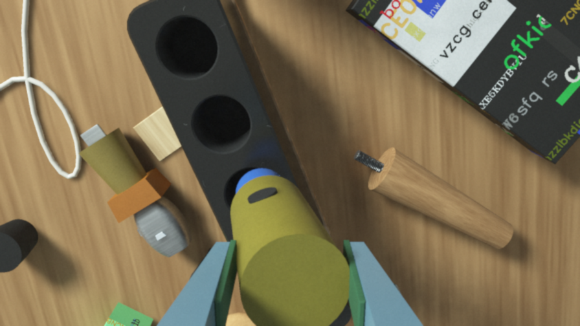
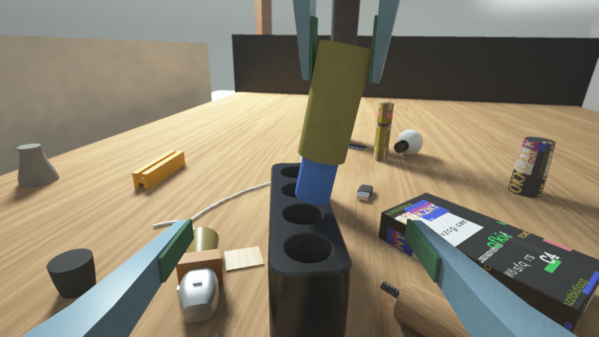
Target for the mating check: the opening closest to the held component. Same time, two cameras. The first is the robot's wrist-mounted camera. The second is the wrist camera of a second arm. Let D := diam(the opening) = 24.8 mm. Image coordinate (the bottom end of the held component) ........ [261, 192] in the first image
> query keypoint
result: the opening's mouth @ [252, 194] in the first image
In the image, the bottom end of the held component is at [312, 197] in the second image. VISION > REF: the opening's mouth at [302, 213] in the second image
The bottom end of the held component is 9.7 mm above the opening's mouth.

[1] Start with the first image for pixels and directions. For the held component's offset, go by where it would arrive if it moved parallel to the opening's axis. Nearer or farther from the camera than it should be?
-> nearer
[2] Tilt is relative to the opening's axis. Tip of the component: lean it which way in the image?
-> Right
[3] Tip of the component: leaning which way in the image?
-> Left
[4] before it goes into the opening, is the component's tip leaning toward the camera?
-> no
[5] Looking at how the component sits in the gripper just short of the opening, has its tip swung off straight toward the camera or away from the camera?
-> Its tip has swung 6° away from the camera.
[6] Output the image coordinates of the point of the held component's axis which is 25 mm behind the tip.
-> [267, 210]
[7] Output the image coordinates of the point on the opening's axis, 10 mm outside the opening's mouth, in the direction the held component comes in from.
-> [251, 202]
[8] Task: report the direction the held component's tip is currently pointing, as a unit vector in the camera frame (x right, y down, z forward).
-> [-0.16, -0.21, 0.96]
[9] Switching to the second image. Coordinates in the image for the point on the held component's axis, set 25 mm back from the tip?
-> [320, 158]
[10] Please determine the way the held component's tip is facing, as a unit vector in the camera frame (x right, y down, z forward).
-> [-0.19, 0.92, 0.34]
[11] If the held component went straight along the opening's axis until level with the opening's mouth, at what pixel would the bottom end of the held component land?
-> [311, 211]
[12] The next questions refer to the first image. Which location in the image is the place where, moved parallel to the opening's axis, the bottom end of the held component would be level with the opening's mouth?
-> [262, 185]
